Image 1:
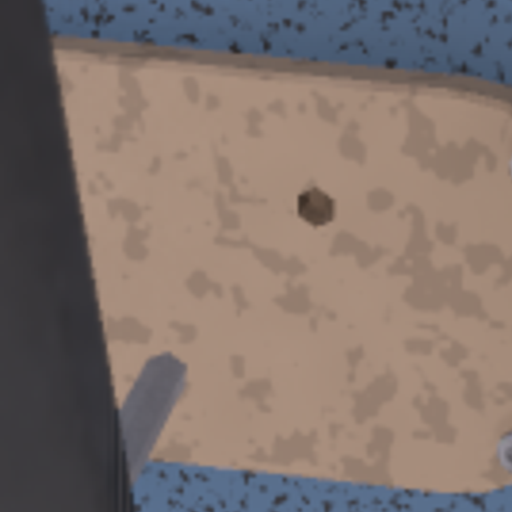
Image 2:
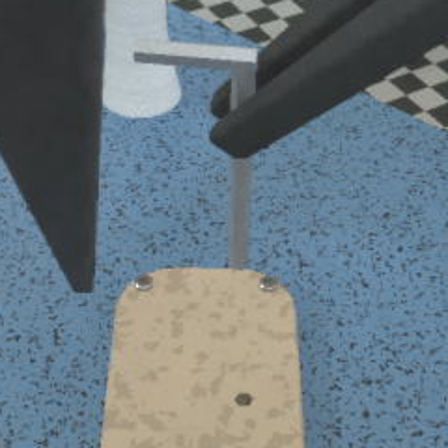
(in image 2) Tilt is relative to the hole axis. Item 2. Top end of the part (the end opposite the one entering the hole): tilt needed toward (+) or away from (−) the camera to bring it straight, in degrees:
-4°
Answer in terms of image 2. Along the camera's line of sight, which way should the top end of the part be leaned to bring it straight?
Away from the camera
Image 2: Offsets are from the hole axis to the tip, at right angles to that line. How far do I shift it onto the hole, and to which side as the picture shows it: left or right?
1.8 mm to the right
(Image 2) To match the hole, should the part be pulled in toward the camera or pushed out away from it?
Pulled in
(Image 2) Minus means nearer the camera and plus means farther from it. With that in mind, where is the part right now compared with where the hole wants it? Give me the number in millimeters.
+3.5 mm
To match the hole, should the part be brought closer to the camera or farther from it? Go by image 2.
Closer
